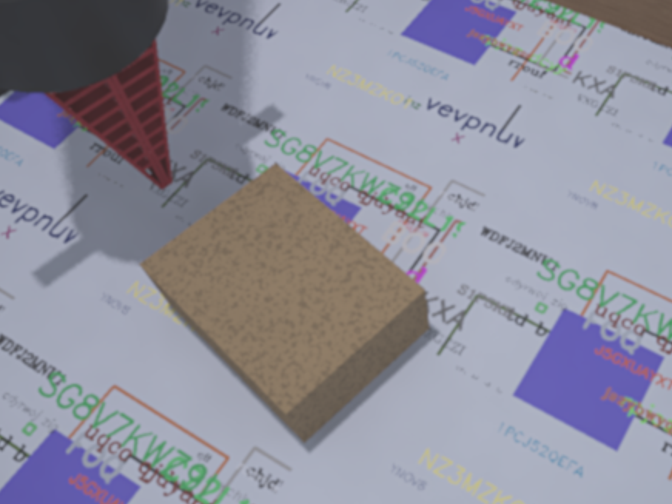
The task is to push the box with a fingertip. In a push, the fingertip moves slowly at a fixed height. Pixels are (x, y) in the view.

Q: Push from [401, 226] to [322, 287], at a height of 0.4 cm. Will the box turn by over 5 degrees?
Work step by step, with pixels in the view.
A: In the view, it goes mostly left.
The center of mass is at [289, 297]. Projected to the push's height, it's at [295, 311].
The push's line passes through the center of mass.
Pushing left, through the center of mass, slides it with almost no turn.
Answer: No.
